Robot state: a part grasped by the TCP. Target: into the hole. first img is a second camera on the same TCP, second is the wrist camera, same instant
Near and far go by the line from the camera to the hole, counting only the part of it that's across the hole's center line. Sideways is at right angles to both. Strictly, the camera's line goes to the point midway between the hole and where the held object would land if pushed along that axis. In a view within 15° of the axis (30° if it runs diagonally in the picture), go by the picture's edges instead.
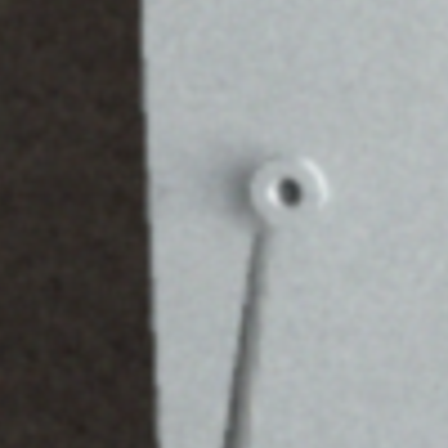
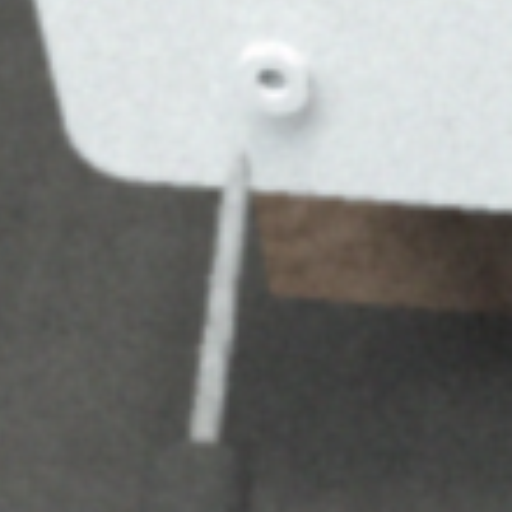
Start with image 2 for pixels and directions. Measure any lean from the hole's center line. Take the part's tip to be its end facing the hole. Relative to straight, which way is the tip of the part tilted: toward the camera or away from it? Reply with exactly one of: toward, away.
away
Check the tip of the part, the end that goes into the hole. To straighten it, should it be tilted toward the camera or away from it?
Toward the camera
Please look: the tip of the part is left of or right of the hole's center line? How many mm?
0.0 mm
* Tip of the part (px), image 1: (266, 223)
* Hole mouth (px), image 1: (286, 193)
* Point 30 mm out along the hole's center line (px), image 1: (203, 315)
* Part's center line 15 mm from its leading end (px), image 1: (252, 328)
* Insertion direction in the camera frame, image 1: [0.12, -0.46, 0.88]
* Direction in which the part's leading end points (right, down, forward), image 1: [0.00, -0.65, 0.76]
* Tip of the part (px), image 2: (242, 149)
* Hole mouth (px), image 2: (272, 83)
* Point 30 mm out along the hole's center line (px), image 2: (157, 342)
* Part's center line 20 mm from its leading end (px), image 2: (223, 298)
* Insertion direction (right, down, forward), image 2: [0.22, -0.73, 0.64]
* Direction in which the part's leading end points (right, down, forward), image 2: [0.00, -0.65, 0.76]
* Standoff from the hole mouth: 8.3 mm
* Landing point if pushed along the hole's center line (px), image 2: (271, 83)
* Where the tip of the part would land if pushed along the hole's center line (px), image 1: (287, 193)
